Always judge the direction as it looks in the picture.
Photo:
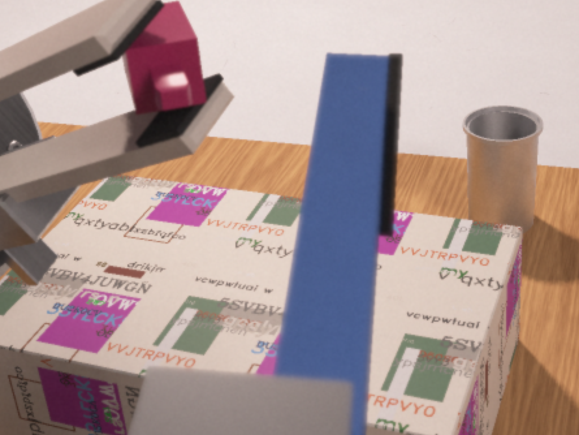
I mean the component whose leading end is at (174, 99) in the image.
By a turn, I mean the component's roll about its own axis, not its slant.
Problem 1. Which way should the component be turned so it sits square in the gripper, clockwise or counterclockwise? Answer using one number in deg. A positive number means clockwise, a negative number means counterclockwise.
-30
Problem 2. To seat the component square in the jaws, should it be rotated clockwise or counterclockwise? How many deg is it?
30° counterclockwise
